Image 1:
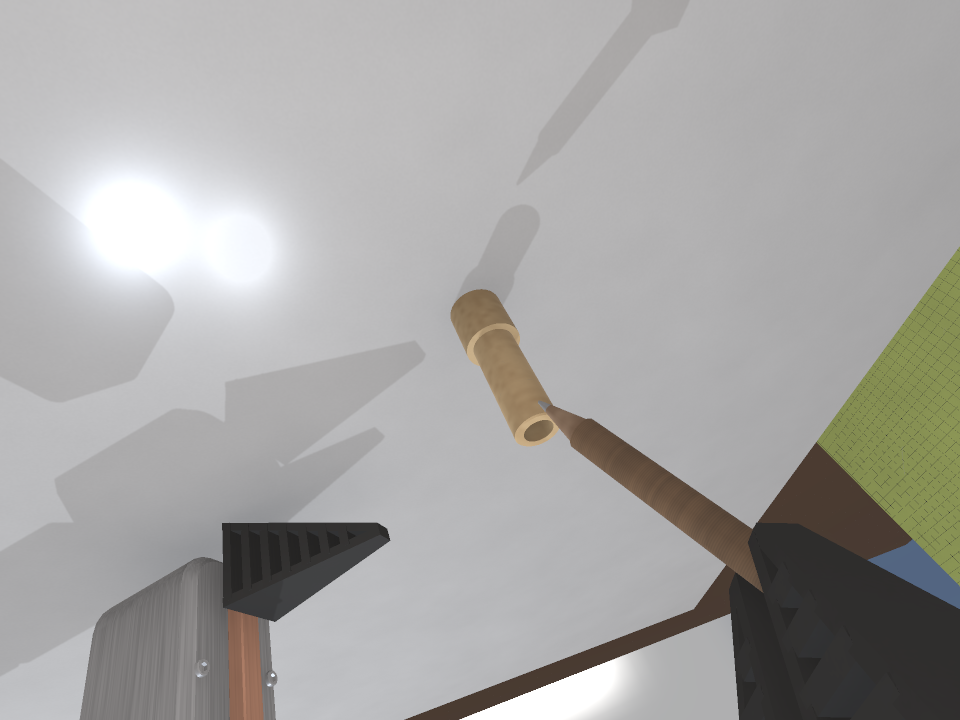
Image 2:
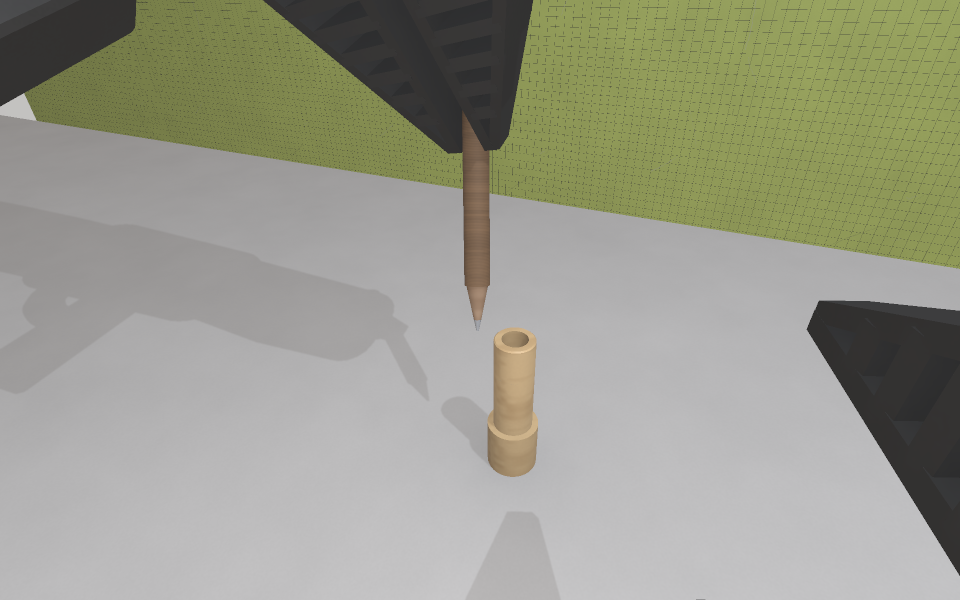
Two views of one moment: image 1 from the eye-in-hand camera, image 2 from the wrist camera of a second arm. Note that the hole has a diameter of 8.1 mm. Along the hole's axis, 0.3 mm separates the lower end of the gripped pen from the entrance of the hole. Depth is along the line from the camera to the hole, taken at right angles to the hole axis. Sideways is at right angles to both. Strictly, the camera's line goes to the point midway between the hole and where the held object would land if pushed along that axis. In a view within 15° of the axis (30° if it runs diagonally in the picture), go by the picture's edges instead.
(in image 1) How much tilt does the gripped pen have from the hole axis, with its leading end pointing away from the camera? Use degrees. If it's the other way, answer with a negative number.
1

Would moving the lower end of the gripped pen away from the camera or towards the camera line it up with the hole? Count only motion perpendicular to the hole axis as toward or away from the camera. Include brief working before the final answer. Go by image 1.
Image 1: leading end at (538, 401), hole at (538, 430)
Image 2: leading end at (477, 330), hole at (515, 339)
Let g be the gap along the axis, d the offset away from image 1's camera, and s the offset to the right in image 1
s ≈ 3.4 mm
In image 1 it looks -6.0 mm out along the axis: 0.84 g + 0.55 d - 0.01 s = -6.0
In image 2 it looks -11.3 mm across the axis (right is positive): 1.0 d - 0.02 s = -11.3
Solving: g = 0.3 mm, d = -11.2 mm
Final answer: Away

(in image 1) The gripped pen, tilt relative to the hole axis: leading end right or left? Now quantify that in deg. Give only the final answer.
Left, 21 deg
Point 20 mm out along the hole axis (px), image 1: (573, 497)
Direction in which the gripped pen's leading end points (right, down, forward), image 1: [-0.60, -0.44, 0.67]
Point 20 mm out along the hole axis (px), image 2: (516, 280)
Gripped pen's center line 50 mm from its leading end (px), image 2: (476, 158)
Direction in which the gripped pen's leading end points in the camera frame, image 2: [0.01, 0.98, 0.20]
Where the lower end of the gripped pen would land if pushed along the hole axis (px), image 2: (477, 331)
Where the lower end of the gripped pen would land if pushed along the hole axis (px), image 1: (538, 400)

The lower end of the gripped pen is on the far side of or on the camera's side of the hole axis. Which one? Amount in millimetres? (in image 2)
Far side, 3.7 mm

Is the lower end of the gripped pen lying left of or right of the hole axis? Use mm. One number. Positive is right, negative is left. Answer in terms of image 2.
-11.2

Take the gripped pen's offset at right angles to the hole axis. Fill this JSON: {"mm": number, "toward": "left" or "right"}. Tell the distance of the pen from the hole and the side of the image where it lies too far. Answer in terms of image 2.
{"mm": 11.2, "toward": "left"}
